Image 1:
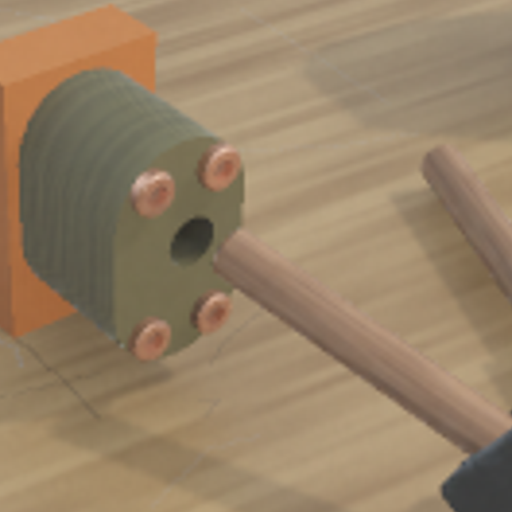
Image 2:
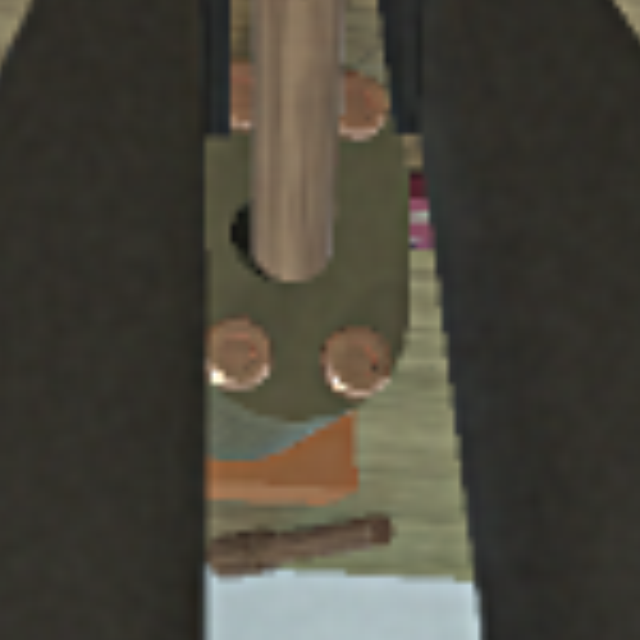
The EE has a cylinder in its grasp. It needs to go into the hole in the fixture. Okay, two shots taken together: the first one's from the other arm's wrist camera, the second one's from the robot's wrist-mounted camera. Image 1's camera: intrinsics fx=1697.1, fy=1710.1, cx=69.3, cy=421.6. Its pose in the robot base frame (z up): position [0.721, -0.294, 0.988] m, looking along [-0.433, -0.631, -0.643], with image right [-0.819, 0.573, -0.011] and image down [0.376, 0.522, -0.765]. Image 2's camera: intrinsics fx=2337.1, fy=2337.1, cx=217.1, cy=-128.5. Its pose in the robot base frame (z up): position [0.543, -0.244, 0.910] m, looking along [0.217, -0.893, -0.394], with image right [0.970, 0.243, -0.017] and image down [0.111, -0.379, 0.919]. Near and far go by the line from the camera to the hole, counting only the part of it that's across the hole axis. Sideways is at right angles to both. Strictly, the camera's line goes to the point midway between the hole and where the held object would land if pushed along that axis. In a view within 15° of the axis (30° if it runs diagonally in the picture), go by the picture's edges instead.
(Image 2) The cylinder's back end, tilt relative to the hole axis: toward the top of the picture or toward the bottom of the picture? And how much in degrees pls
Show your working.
Leading end at (292, 248)
30 mm back along its center line: (297, 62)
If it were straight, that would be at (400, 154)
The difference has a component of 92.7 px toward the top of the picture
At about 12.61 px/mm, that's 92.7 / 12.61 = 7.4 mm
Its back end leans asin(7.4 / 30) = 14° that way, so its leading end points toward the bottom of the picture
Final answer: 14° up
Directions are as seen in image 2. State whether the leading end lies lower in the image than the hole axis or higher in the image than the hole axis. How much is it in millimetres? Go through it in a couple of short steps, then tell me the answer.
Leading end at (292, 248), hole at (271, 236)
Gap along the axis ≈ 7.1 mm
Pushed straight in, it lands at (270, 266)
Its miss has a component of 30.7 px toward the bottom of the picture
Scale that way ≈ 10.94 px/mm
Offset = 30.7 / 10.94 = 2.8 mm
Final answer: 2.8 mm lower
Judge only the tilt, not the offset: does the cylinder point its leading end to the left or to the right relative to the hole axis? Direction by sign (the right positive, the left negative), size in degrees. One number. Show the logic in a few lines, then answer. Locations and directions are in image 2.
Leading end at (292, 248)
30 mm back along its center line: (297, 62)
If it were straight, that would be at (400, 154)
The difference has a component of 93.1 px to the left
At about 12.61 px/mm, that's 93.1 / 12.61 = 7.4 mm
Its back end leans asin(7.4 / 30) = 14° that way, so its leading end points to the right
Final answer: 14
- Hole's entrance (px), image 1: (191, 241)
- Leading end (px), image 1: (226, 248)
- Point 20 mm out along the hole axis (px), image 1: (287, 313)
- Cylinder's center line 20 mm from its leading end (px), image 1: (346, 333)
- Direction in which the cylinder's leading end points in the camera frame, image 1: [-0.75, -0.58, 0.33]
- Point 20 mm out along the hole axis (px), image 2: (335, 178)
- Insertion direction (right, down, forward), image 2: [-0.24, 0.38, 0.89]
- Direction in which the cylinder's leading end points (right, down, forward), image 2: [0.01, 0.60, 0.80]
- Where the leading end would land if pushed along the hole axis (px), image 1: (193, 224)
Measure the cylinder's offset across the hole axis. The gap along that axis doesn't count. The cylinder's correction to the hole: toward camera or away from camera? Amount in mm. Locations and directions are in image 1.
Away from camera, 2.0 mm.
